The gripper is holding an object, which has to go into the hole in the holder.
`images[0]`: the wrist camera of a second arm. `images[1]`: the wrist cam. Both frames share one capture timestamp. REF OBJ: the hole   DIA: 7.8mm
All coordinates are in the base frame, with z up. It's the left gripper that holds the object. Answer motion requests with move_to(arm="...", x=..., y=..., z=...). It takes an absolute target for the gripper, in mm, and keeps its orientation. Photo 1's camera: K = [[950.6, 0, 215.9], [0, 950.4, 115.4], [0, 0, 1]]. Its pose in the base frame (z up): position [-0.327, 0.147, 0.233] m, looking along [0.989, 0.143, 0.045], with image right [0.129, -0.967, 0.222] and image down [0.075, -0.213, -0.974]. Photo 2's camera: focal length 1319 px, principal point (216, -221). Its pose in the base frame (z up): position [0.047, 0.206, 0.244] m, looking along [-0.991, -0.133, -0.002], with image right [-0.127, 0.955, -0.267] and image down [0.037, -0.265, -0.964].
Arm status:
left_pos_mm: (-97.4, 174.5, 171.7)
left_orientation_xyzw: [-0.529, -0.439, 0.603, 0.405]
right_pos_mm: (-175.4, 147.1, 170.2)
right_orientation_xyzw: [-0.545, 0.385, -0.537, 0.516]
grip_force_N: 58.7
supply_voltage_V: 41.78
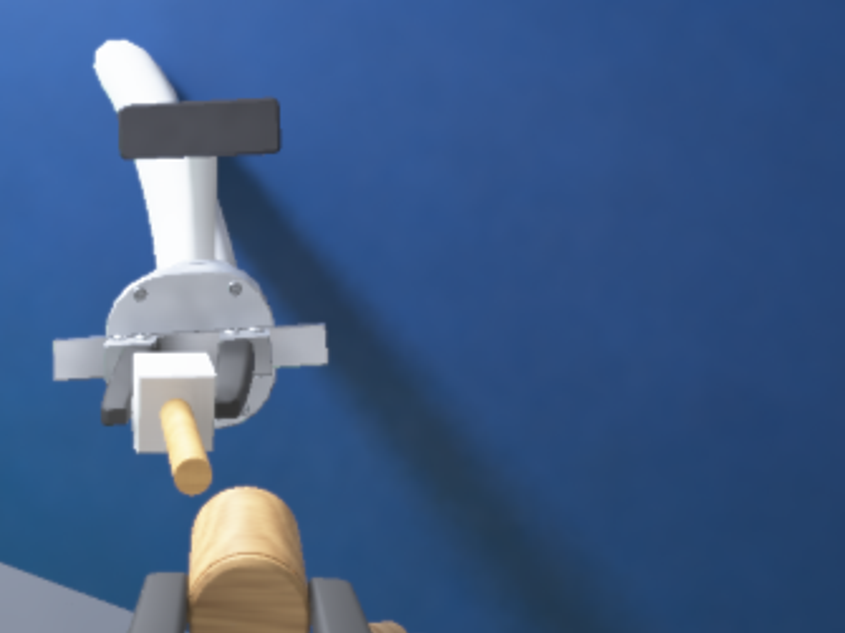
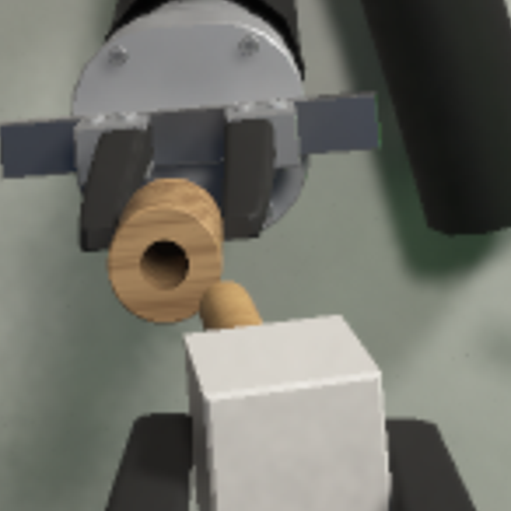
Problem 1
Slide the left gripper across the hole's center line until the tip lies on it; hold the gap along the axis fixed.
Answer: move_to(arm="left", x=-96.2, y=165.0, z=174.1)
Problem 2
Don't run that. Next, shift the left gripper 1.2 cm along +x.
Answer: move_to(arm="left", x=-85.4, y=174.5, z=171.7)
